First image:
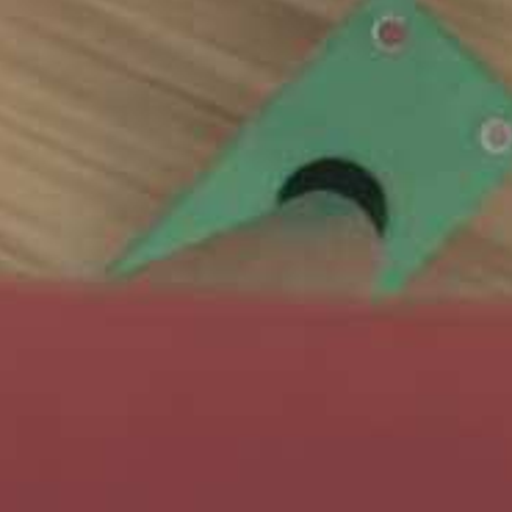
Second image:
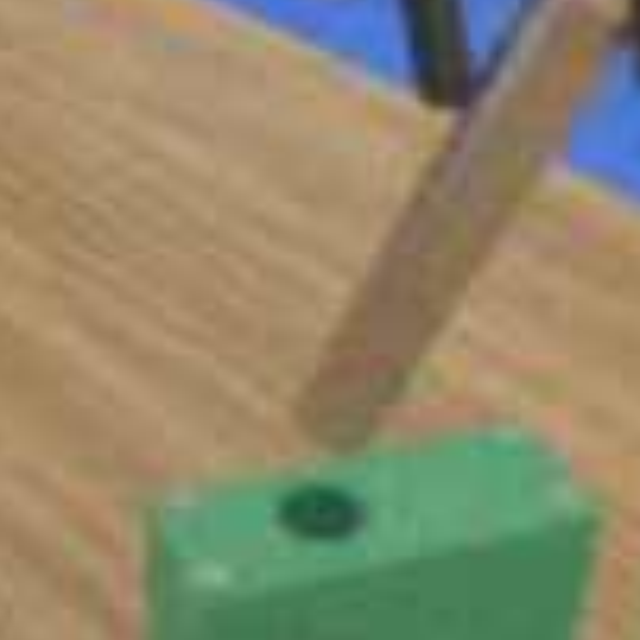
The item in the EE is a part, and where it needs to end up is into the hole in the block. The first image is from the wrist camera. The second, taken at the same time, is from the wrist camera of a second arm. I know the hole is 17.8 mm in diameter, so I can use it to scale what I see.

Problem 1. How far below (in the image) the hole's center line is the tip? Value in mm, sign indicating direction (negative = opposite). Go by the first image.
0
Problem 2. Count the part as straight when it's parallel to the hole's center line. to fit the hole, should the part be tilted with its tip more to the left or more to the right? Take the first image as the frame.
left
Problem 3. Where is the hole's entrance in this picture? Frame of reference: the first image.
(330, 216)
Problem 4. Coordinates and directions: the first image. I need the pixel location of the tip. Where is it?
(324, 250)
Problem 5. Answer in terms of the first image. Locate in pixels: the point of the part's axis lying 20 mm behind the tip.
(260, 284)
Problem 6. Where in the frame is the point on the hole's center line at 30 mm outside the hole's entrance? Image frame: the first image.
(323, 263)
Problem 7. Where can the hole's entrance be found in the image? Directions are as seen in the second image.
(322, 509)
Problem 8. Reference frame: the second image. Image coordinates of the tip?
(331, 421)
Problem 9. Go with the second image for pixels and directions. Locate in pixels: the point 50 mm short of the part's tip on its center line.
(453, 220)
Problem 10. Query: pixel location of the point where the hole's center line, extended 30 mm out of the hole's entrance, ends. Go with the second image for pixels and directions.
(332, 382)
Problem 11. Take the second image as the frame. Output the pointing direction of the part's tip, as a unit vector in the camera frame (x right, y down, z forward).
[-0.39, 0.62, 0.69]
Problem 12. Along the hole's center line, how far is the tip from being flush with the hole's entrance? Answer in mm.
21 mm
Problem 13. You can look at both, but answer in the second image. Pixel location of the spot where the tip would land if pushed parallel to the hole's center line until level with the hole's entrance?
(324, 508)
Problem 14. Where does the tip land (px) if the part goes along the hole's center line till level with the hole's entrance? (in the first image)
(329, 218)
